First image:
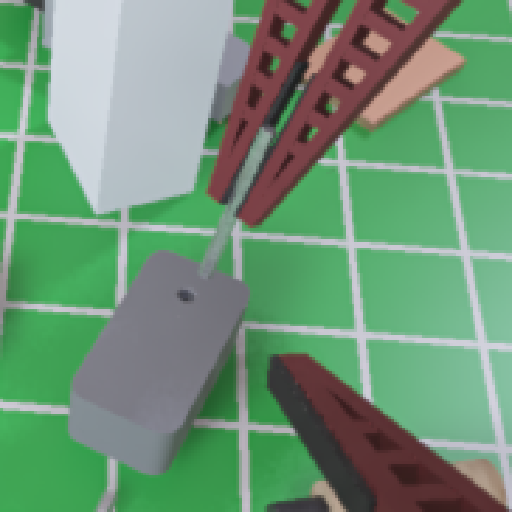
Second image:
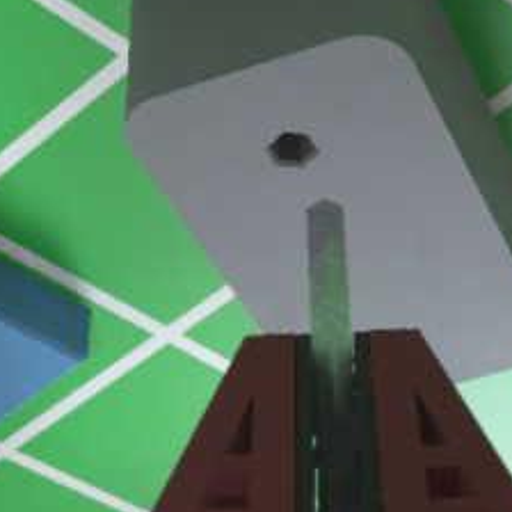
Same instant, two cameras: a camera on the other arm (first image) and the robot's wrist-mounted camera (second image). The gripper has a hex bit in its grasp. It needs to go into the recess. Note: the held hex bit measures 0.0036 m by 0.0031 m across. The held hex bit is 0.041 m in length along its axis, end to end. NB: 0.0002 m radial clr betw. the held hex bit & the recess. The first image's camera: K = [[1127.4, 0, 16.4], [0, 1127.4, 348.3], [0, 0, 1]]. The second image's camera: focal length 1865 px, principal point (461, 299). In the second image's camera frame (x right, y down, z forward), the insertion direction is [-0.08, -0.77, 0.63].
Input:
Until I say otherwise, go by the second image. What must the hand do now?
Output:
Swing the hex bit's rear end 14° away from the camera, pivoting on its tip. Turn it 19° counterclockwise, as seen from its rear end. Shift the hex bit 3 mm left and 1 mm away from the camera. Then push it straight in.
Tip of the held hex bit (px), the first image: (204, 274)
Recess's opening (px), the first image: (186, 294)
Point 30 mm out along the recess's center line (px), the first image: (206, 209)
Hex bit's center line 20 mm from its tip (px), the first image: (234, 208)
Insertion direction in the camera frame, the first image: [-0.02, 0.58, 0.81]
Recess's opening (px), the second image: (292, 150)
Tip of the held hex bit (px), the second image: (325, 214)
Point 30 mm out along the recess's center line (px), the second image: (299, 424)
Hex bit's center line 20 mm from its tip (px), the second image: (332, 358)
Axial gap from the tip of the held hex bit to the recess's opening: 9 mm
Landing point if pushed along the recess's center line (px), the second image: (322, 138)
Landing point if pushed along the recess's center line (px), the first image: (198, 298)
